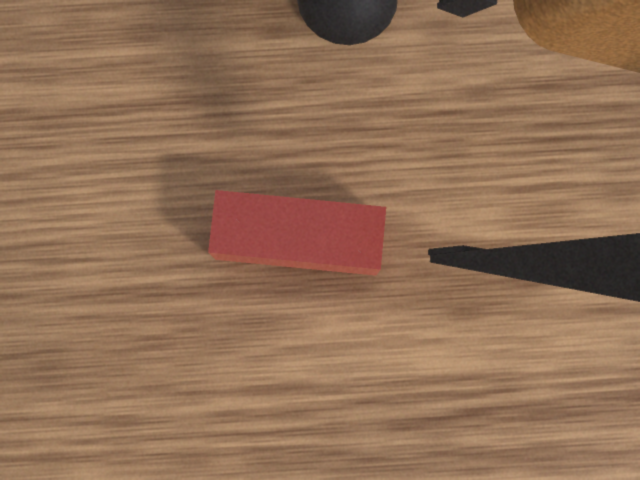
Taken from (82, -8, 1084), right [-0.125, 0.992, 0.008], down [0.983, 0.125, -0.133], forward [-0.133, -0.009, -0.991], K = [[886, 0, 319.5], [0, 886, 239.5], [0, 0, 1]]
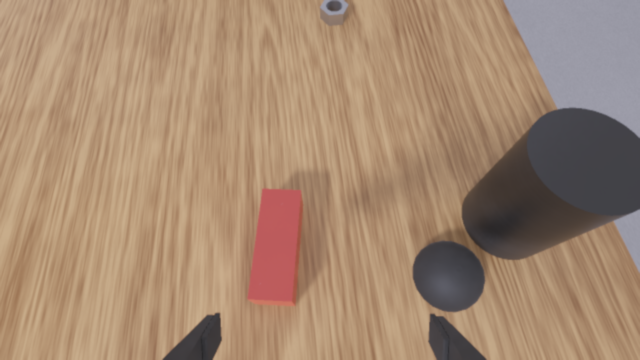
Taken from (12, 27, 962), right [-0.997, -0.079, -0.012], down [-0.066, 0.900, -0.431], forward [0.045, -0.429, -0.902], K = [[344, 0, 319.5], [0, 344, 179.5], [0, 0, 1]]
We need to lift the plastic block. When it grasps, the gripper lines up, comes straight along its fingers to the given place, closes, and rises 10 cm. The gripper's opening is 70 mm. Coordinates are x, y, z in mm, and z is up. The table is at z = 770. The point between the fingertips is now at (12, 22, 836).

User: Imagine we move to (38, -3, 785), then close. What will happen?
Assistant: It's held firmly, and lifts cleanly.

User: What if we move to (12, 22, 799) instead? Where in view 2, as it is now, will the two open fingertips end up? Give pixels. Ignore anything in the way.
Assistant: (244, 330) and (405, 331)
